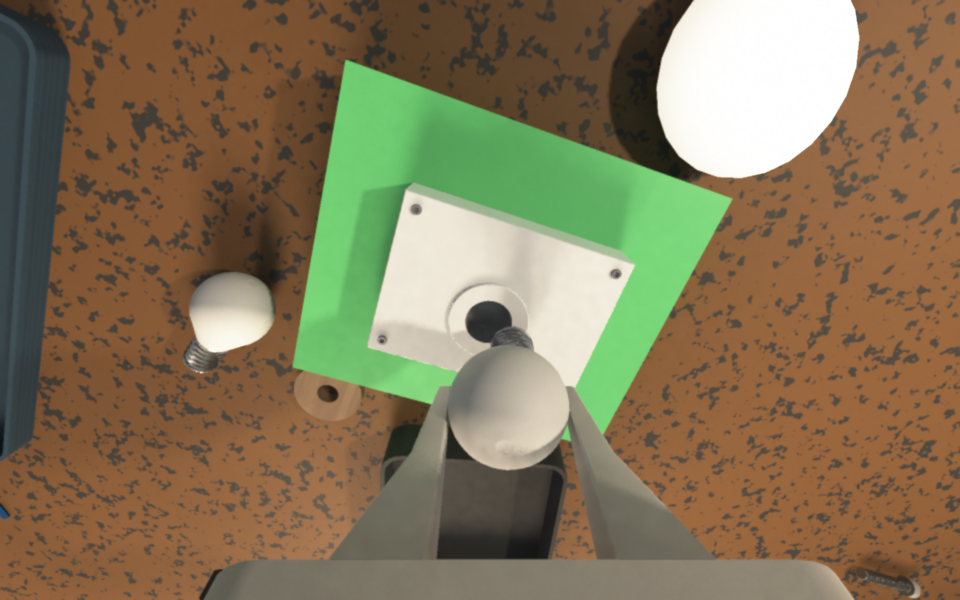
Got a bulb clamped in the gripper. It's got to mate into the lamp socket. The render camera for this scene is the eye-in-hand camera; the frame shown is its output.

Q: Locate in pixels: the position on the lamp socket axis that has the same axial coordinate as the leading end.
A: [488, 327]

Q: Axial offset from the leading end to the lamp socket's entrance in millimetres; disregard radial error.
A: 4.7 mm

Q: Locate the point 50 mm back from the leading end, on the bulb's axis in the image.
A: [506, 430]

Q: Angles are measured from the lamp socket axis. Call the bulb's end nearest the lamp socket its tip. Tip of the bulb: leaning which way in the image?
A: Right

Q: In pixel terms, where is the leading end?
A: [512, 344]

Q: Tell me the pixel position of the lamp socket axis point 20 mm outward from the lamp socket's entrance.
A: [489, 347]

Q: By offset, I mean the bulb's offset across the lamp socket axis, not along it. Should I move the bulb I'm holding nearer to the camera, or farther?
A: I should move it nearer.

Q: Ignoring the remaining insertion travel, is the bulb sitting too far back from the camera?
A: Yes.

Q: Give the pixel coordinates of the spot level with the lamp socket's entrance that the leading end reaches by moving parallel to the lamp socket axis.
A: [511, 339]

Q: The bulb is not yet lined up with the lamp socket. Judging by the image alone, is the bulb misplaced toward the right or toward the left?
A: Toward the right

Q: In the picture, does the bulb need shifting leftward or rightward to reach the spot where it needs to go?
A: It needs shifting leftward.

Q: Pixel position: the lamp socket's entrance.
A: [488, 322]

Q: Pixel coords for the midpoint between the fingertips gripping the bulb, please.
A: [506, 389]
